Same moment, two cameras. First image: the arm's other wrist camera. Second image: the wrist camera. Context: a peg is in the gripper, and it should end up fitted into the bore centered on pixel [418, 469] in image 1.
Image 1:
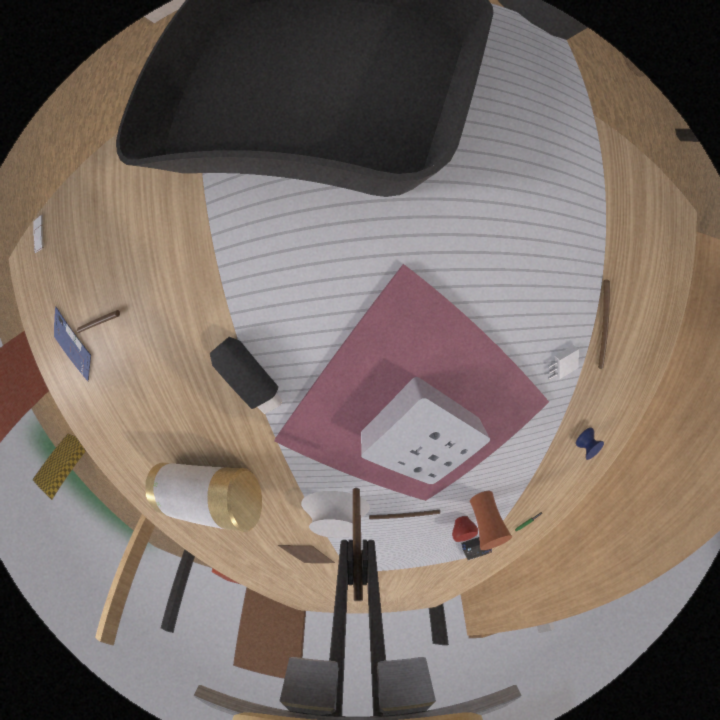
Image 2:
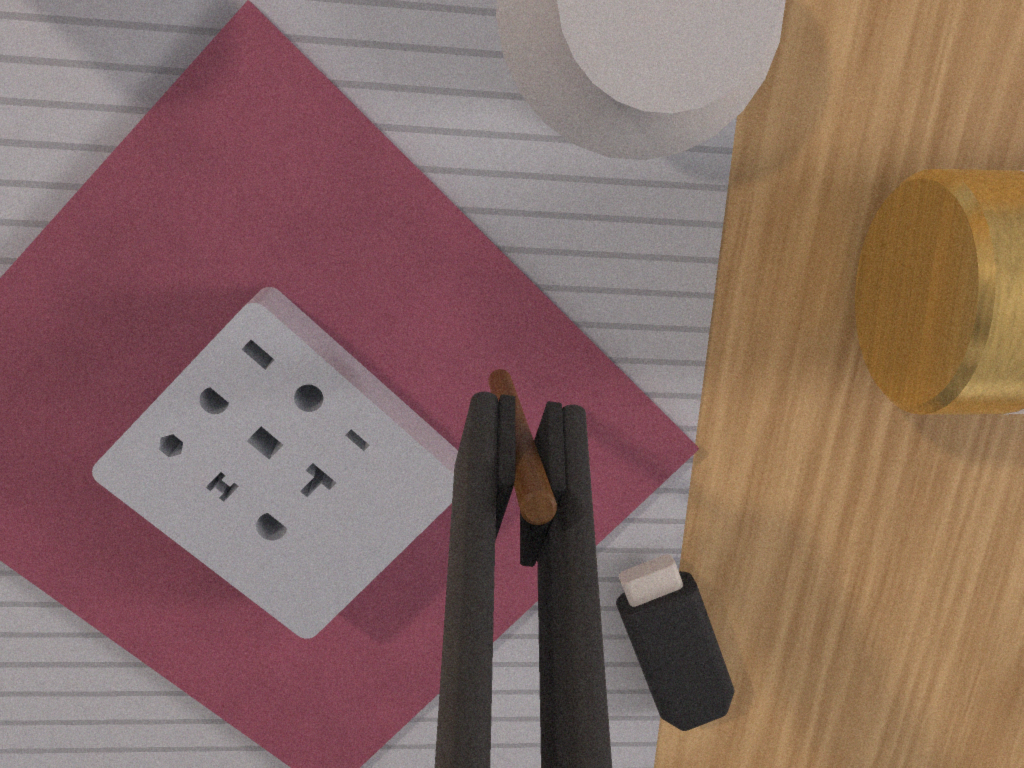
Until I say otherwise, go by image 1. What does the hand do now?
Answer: Tilt the peg's rear end 2 degrees nearer to the camera, pivoting on its tip. Move the peg 39.9 mm to the right and 6.3 mm nearer to the camera. Then slide it straight in.
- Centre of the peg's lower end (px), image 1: [356, 489]
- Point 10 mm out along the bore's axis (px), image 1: [420, 482]
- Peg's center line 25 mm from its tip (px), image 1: [356, 524]
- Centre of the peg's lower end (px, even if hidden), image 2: [499, 379]
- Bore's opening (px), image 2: [308, 398]
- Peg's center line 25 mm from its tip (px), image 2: [509, 412]
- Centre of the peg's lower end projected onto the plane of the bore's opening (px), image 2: [497, 372]
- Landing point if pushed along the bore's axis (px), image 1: [356, 482]
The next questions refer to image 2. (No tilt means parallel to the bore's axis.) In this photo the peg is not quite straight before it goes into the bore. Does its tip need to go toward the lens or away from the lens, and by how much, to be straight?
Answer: Toward the lens, 2°
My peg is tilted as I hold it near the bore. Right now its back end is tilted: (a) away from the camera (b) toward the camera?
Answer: b
